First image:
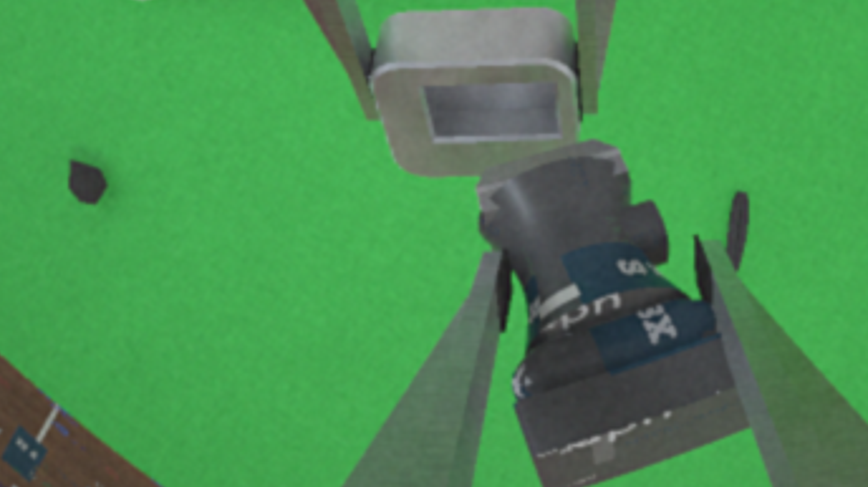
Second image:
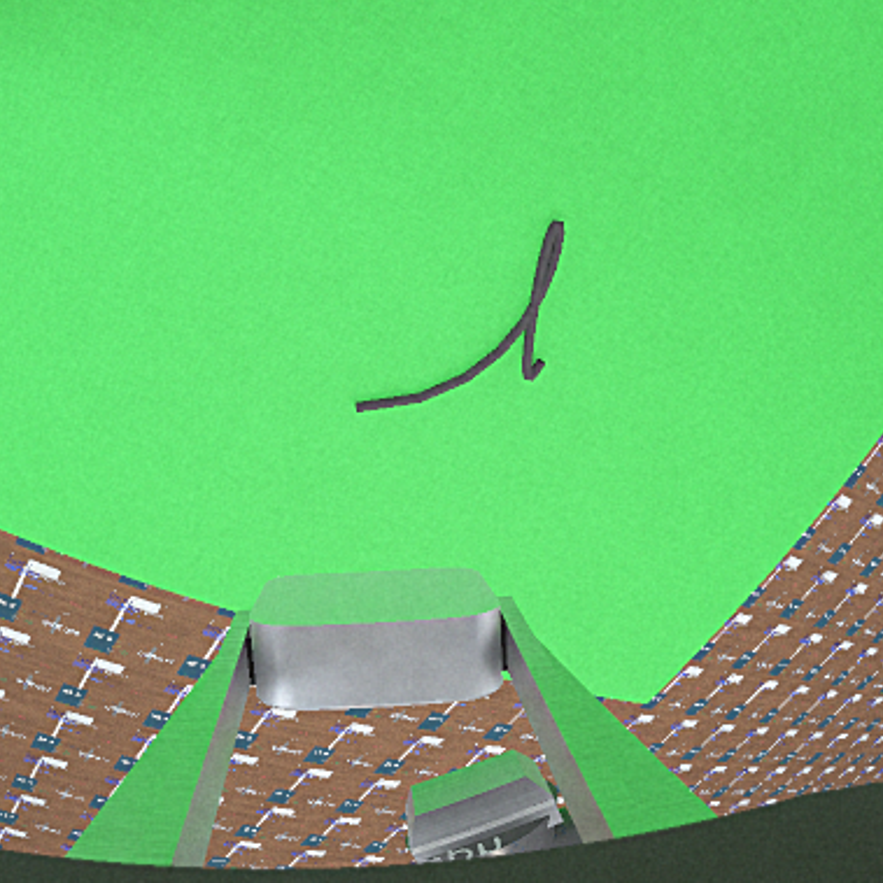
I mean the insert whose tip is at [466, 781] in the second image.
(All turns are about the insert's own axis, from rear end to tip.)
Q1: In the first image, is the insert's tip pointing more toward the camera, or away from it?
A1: away
